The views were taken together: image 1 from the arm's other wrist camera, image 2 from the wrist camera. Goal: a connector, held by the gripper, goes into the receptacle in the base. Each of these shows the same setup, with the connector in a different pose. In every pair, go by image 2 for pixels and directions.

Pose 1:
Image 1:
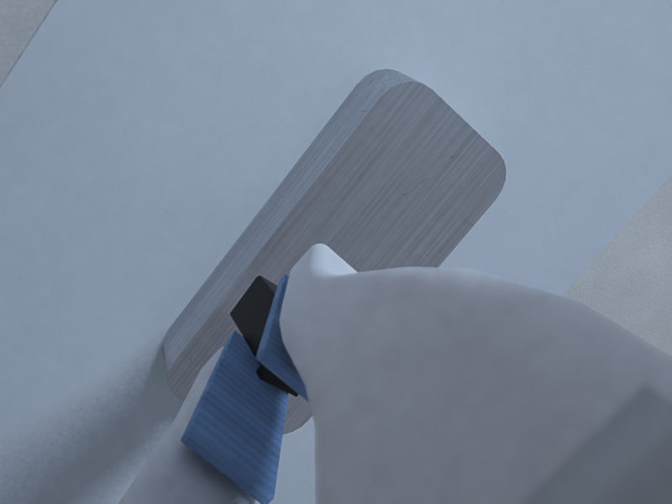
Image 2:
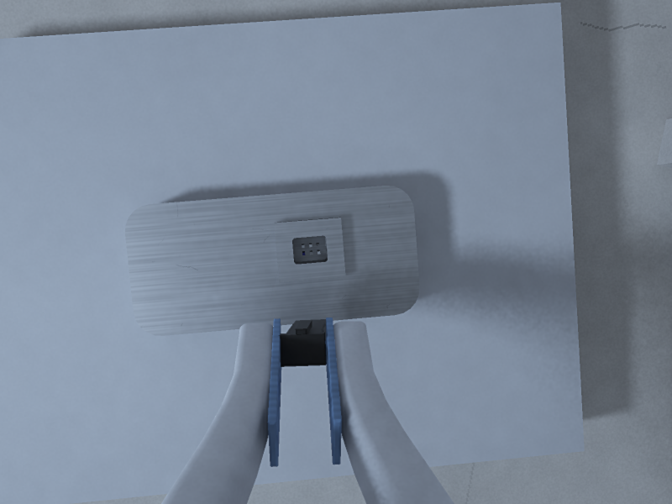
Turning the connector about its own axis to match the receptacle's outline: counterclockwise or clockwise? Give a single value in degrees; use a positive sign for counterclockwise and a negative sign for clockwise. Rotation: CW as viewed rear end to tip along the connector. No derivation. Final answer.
2
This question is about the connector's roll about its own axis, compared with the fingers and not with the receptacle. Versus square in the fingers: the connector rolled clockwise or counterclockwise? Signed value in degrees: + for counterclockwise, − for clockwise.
2
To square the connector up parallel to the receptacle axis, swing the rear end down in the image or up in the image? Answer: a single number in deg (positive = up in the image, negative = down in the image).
0
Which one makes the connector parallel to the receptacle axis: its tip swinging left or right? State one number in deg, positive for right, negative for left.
-7
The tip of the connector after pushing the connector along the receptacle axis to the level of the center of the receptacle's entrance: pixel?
(311,325)

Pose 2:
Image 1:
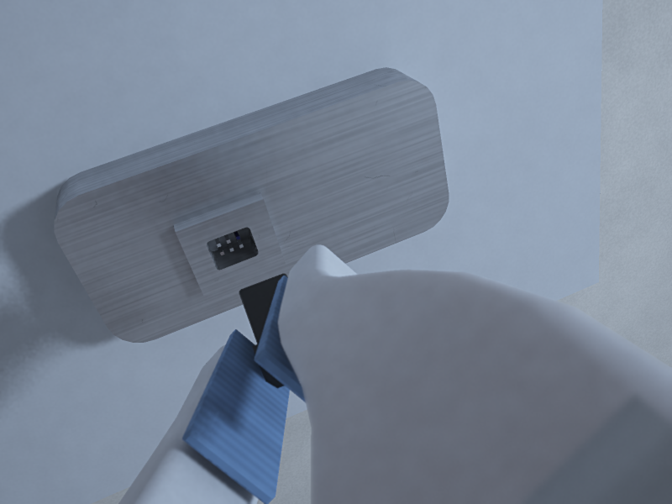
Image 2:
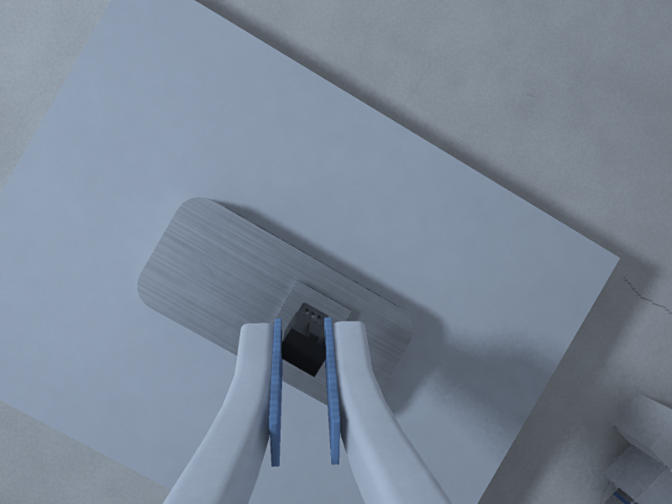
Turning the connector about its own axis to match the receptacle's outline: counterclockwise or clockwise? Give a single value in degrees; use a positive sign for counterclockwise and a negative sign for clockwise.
1
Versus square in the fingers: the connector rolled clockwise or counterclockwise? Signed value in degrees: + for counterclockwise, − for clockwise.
-32
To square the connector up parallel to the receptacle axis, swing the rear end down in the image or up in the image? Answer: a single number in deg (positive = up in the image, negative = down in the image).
5
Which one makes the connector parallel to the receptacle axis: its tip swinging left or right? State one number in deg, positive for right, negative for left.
-2
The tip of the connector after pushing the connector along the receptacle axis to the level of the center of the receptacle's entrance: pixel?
(302,317)

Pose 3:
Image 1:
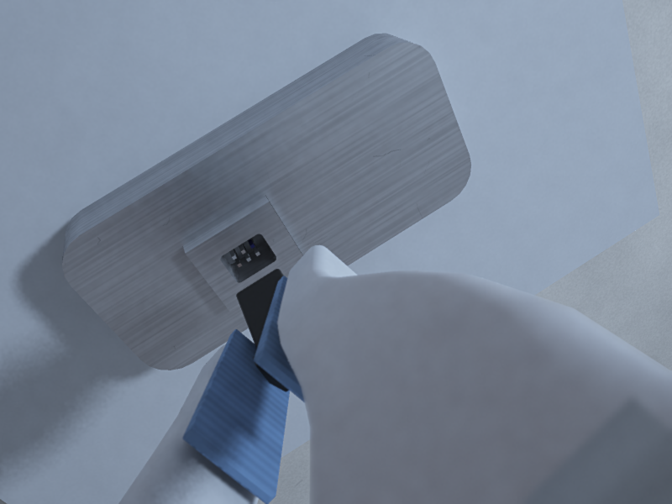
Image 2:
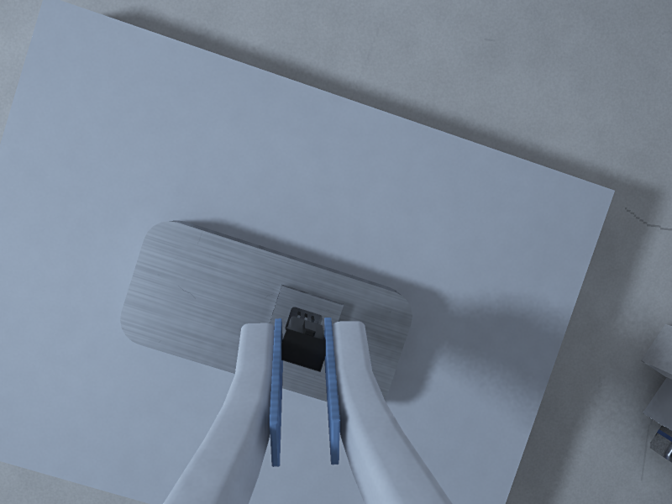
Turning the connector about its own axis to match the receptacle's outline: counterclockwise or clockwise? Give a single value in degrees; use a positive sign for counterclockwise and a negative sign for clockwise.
0
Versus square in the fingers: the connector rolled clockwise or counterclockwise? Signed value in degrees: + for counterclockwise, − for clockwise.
-19
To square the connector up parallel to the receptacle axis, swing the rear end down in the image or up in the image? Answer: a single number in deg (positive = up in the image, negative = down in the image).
0
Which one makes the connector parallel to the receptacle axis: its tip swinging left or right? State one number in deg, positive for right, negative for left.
0
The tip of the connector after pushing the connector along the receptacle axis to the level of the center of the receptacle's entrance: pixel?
(303,322)

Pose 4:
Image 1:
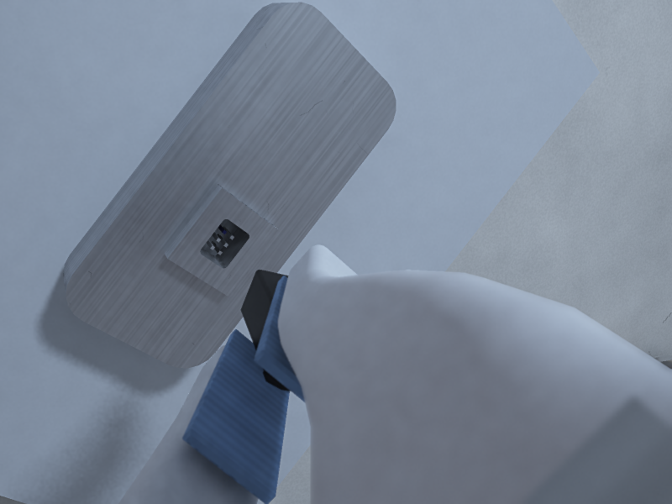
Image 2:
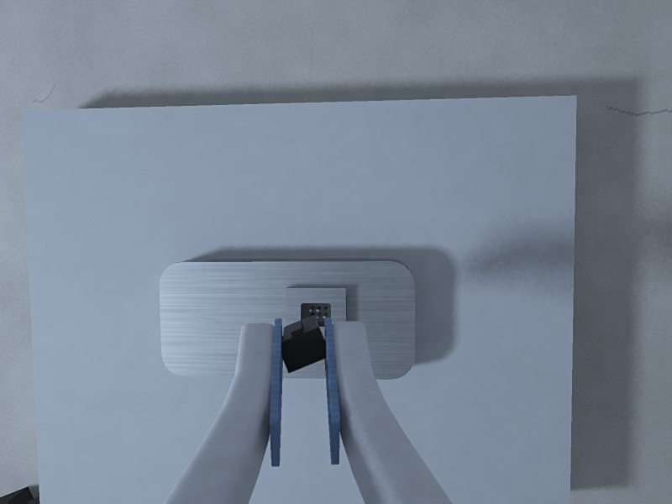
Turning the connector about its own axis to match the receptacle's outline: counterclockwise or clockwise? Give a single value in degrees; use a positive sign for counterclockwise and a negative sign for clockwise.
-21
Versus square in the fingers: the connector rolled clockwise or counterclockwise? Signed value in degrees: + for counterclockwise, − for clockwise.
21
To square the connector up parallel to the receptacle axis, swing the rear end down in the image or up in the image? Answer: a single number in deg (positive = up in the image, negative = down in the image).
0
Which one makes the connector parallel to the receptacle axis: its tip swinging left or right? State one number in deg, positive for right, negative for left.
8
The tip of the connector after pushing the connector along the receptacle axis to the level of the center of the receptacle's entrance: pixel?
(315,314)

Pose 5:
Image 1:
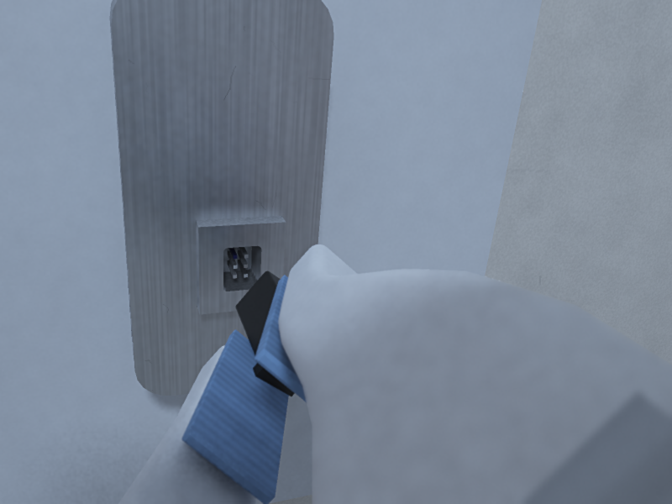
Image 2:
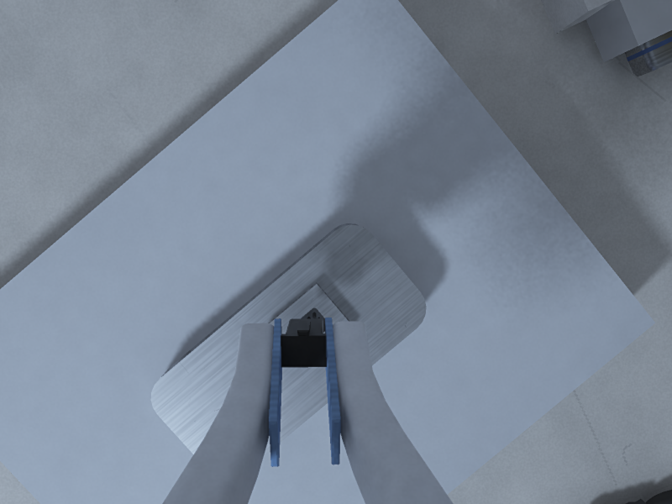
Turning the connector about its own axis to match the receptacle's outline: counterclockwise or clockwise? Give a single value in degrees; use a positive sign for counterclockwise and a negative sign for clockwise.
39
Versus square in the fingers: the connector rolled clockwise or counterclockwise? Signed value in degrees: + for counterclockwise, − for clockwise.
0
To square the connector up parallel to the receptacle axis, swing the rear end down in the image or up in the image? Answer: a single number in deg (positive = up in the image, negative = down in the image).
1
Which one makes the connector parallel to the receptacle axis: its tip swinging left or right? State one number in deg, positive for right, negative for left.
-1
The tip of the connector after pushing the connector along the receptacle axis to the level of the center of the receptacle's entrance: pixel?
(306,322)
